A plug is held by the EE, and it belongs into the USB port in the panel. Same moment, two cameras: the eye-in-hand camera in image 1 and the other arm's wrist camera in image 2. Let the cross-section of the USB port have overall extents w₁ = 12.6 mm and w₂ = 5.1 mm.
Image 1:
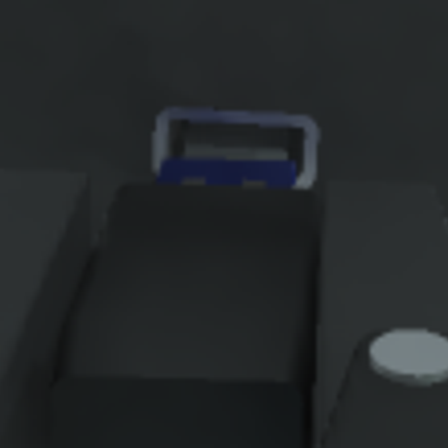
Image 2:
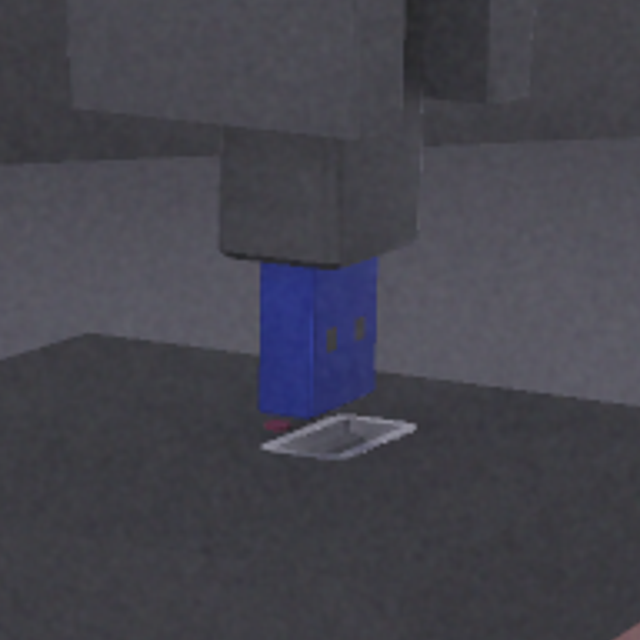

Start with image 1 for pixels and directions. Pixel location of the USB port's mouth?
[235, 149]

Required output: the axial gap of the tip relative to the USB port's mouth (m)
0.0024 m

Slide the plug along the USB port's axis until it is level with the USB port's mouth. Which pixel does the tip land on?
[230, 171]

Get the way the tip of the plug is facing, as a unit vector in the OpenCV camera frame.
[0.00, -0.20, 0.98]

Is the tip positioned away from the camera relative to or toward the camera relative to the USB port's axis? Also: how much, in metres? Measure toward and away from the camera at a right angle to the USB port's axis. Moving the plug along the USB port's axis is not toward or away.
away, 0.0022 m

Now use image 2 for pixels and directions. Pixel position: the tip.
[317, 403]

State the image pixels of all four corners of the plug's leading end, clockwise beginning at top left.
[256, 413], [323, 386], [375, 392], [311, 420]

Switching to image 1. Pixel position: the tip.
[228, 181]

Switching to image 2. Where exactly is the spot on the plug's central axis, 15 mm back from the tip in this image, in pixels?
[321, 210]

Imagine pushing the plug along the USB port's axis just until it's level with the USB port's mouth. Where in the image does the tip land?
[316, 432]

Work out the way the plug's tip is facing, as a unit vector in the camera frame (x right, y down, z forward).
[-0.07, 0.96, 0.28]

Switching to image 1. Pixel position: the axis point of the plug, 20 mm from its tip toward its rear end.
[208, 285]

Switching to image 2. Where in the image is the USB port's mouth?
[340, 437]

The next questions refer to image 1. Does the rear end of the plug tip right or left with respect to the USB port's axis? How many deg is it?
0 degrees

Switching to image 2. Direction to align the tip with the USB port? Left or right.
right
